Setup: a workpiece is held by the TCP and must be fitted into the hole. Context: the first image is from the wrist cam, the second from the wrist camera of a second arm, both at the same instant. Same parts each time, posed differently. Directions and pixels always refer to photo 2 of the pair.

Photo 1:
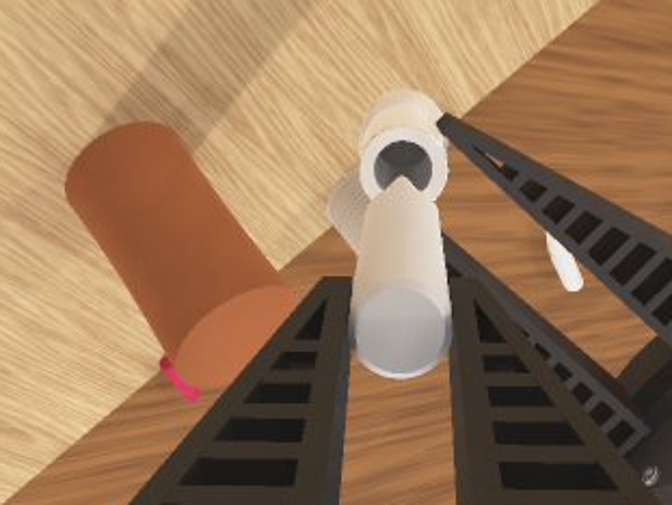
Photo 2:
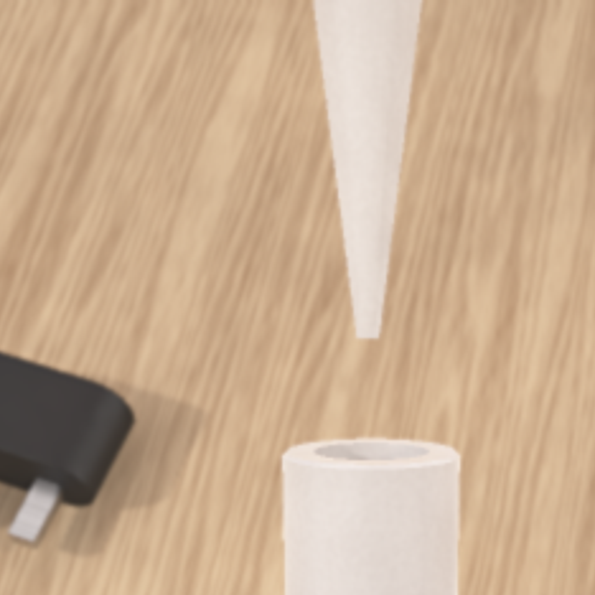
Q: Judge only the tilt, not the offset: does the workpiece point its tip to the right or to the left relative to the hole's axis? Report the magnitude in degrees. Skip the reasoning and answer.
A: 0.0°
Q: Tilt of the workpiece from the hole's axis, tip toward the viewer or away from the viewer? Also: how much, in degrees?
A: 0.0°
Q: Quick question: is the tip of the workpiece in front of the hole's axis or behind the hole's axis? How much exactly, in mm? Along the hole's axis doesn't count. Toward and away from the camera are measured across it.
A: 0.0 mm

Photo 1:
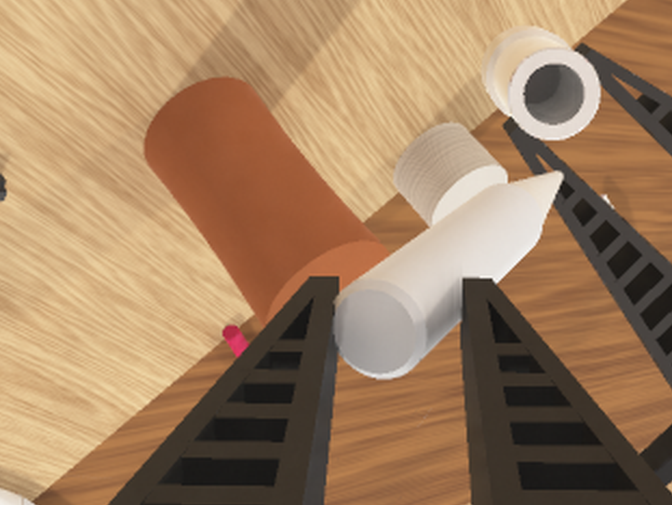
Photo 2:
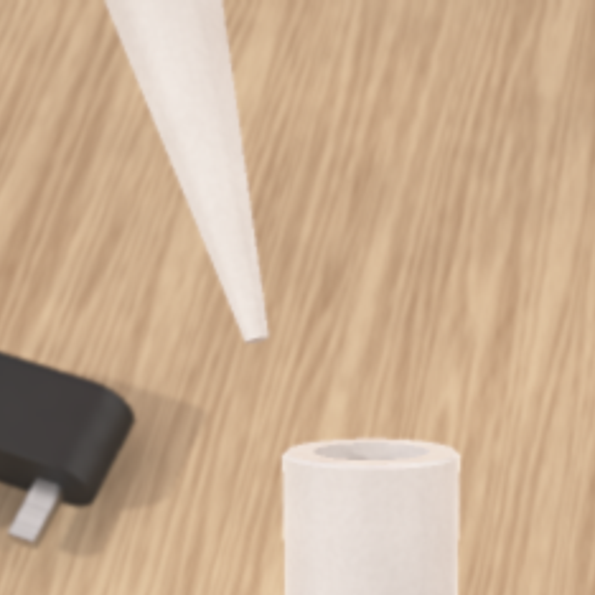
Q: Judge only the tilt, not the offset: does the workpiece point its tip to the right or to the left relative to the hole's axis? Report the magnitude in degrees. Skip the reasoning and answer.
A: right, 14.5°
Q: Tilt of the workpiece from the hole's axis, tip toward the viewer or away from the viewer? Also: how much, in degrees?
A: toward, 15.0°
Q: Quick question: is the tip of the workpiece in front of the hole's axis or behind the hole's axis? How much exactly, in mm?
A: in front, 9.2 mm

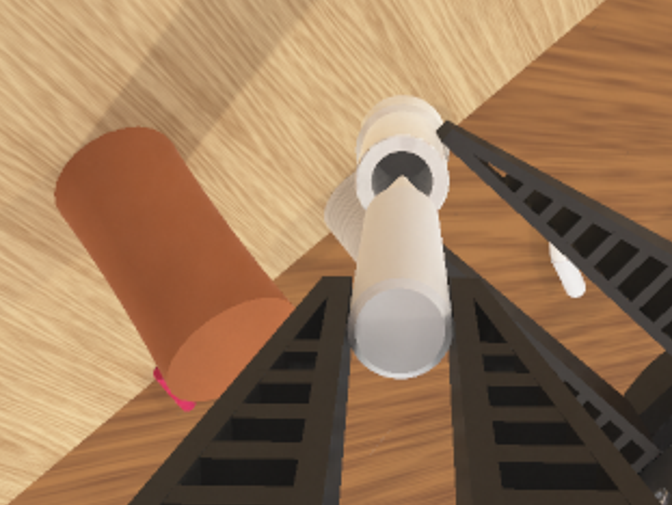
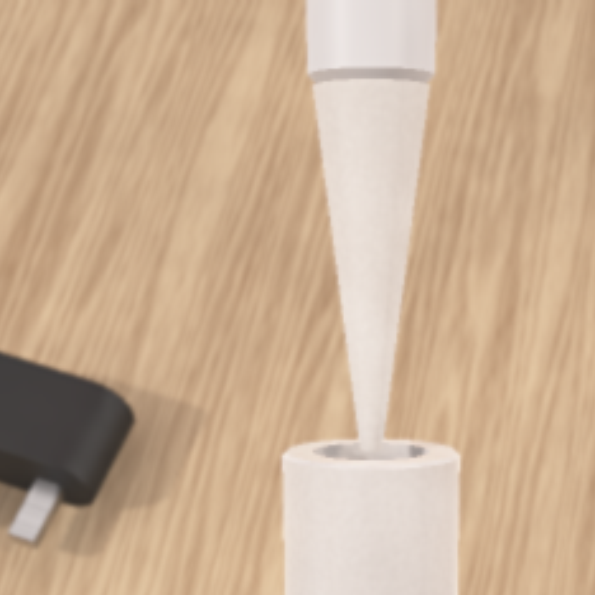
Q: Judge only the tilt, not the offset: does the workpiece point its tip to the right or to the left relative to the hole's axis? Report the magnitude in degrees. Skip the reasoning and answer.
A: 0.0°
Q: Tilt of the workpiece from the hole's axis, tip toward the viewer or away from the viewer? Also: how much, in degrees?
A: 0.0°
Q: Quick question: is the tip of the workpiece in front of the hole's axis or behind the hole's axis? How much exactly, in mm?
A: 0.0 mm
